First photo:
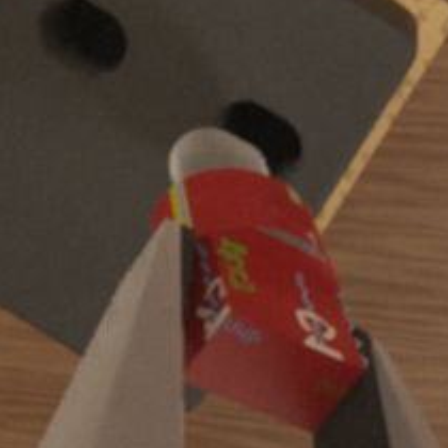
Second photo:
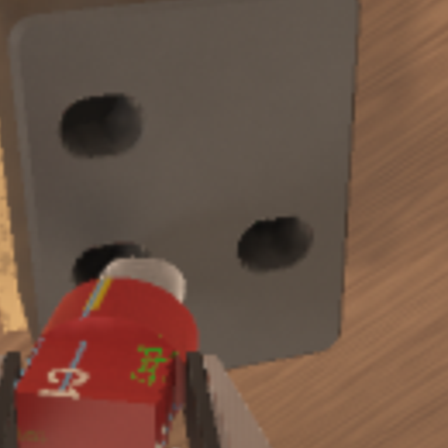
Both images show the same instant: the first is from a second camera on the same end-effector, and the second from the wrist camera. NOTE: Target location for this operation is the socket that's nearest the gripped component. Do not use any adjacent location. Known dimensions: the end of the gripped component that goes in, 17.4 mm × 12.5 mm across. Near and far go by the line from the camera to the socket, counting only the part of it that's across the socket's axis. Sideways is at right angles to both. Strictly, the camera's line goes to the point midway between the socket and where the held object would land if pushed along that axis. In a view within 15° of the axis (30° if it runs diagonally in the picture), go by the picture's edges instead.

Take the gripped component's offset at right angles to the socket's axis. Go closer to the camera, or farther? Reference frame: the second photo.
Farther.
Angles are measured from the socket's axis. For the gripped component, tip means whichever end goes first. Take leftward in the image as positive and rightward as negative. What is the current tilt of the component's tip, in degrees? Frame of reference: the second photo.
-20°
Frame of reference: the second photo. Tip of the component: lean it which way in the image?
Left
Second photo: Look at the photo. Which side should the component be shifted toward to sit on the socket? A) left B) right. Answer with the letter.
A
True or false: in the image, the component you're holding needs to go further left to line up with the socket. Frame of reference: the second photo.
True
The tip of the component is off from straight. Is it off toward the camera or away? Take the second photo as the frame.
away
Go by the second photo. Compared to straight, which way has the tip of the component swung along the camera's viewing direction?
Away from the camera
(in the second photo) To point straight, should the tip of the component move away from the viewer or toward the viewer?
toward
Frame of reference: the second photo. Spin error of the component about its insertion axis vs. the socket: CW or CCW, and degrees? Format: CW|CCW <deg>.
CW 3
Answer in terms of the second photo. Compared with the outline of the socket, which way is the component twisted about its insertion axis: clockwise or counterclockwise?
It's twisted clockwise.
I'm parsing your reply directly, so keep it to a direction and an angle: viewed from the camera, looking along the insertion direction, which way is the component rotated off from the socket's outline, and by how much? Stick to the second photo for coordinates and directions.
clockwise 3°
